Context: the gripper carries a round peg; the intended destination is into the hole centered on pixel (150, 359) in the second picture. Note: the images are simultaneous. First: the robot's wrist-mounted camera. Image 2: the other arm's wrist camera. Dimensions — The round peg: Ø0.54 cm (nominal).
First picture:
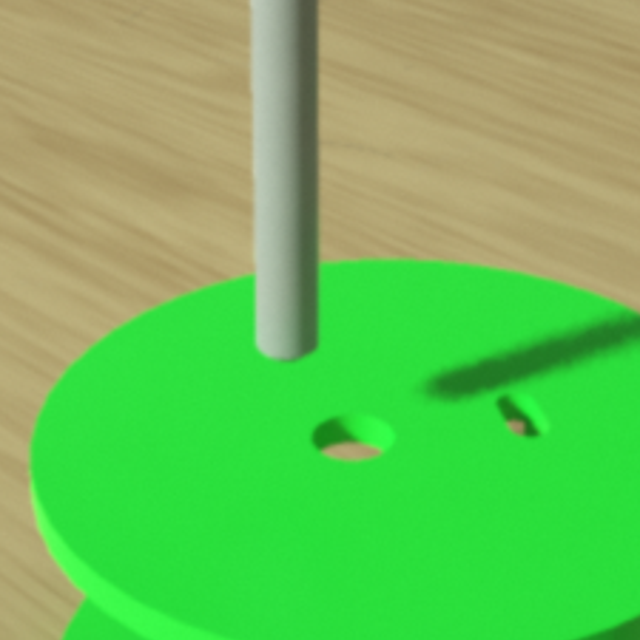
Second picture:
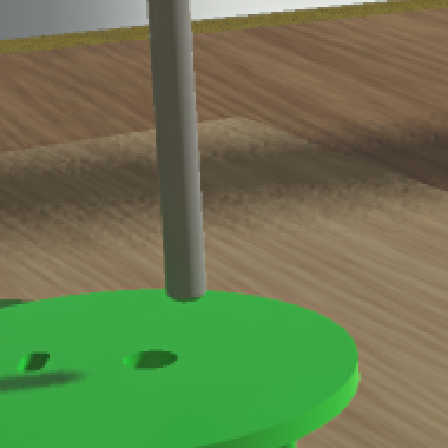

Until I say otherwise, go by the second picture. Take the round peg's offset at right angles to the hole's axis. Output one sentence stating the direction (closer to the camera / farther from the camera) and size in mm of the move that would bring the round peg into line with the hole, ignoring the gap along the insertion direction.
Move it 1.9 mm farther from the camera.

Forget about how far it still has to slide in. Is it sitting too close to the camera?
Yes

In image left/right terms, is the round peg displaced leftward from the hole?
No

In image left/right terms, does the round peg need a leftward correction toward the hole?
Yes

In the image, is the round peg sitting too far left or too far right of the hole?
Right
